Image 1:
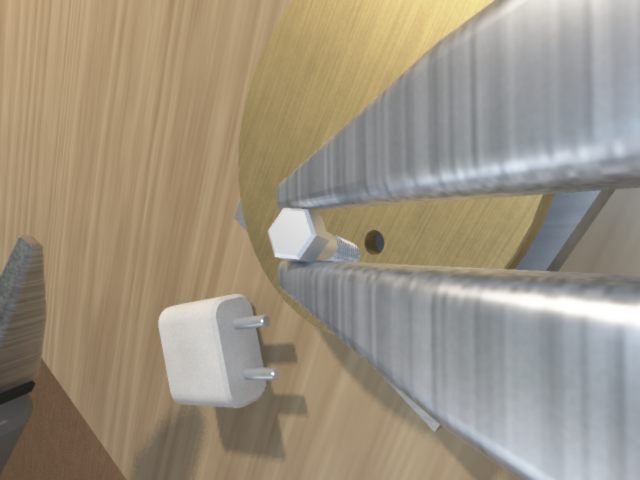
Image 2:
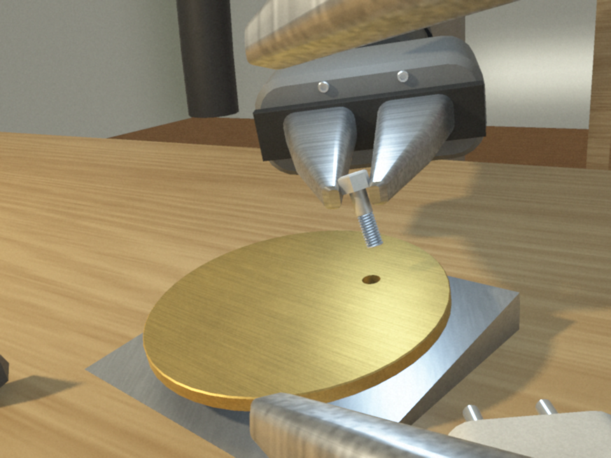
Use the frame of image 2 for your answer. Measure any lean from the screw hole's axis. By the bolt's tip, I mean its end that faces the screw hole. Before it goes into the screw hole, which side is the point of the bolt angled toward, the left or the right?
It's angled toward the right.

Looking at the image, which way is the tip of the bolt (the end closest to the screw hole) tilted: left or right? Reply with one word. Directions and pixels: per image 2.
right

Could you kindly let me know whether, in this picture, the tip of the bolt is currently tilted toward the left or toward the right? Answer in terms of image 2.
The tip is tilted toward the right.

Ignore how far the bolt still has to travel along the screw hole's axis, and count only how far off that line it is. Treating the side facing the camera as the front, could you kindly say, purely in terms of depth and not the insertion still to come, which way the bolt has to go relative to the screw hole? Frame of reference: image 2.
Toward the front

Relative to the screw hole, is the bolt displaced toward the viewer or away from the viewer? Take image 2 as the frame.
Away from the viewer

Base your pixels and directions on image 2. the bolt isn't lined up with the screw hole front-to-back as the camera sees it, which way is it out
back, away from the camera

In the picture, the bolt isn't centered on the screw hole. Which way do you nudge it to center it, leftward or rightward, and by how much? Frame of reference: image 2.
Leftward, 2.9 mm

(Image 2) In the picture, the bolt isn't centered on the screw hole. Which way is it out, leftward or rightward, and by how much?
Rightward, 2.9 mm

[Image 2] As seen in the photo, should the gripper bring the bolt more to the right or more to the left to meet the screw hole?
It should bring it more to the left.

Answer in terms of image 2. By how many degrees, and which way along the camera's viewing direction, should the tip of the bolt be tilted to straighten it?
18° away from the camera

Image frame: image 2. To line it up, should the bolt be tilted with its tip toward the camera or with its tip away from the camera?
Tilt it 18° with its tip away from the camera.

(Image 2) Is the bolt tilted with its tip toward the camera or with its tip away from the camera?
It's tilted 18° with its tip toward the camera.
